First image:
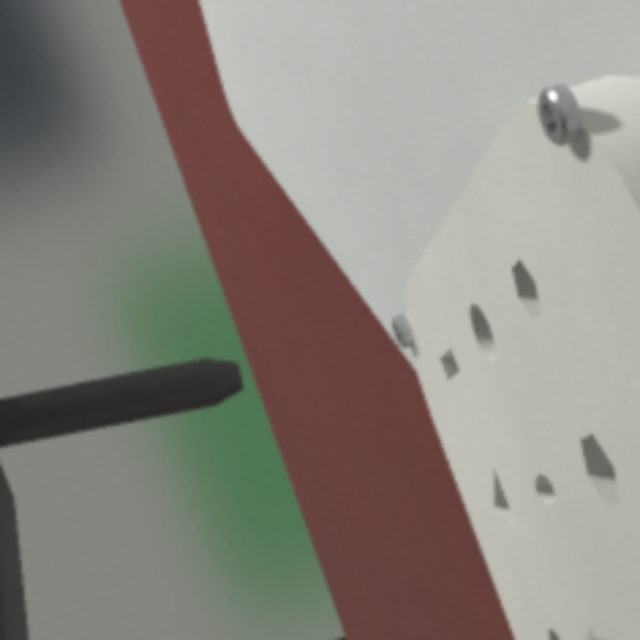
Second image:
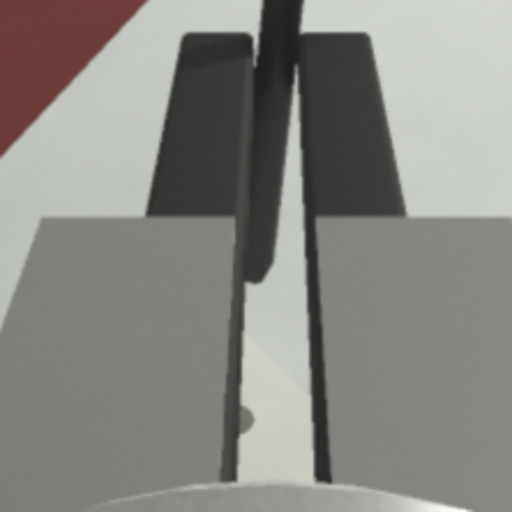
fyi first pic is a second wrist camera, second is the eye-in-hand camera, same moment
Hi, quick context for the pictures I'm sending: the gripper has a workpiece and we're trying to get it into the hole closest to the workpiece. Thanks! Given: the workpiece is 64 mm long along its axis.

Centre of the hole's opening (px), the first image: [482, 332]
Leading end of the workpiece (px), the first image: [240, 375]
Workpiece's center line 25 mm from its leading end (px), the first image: [50, 413]
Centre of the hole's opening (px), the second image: [233, 419]
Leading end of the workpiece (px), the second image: [253, 277]
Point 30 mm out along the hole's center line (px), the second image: [235, 281]
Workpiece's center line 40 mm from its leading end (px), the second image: [276, 62]
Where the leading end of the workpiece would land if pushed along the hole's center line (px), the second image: [250, 415]
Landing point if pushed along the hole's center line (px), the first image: [475, 307]
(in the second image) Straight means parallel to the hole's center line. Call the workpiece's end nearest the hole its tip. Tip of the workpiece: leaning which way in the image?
Left
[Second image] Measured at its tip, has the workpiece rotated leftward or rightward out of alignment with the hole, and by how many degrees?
Leftward, 4°
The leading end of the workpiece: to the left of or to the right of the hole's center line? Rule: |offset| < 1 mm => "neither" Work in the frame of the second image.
Right
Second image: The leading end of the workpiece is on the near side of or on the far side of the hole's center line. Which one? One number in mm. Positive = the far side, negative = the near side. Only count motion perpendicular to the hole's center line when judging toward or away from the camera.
+1.0
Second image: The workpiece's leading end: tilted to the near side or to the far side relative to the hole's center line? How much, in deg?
Near side, 3°
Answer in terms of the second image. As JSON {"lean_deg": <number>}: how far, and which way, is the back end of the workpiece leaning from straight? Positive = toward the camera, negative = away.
{"lean_deg": -3}
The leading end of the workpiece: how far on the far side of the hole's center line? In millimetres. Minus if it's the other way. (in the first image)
-0.4
